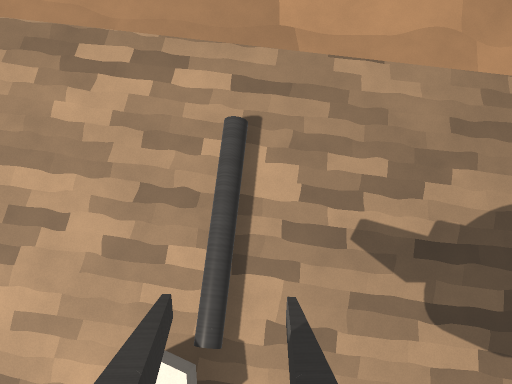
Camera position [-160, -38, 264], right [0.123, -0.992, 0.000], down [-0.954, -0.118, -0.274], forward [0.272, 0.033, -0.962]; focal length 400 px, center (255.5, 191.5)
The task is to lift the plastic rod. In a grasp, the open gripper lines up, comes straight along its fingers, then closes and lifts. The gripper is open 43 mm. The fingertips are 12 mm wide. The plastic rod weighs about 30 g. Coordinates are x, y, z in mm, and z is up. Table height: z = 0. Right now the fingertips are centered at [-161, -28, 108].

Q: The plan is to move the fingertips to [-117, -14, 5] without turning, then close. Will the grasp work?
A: Yes.
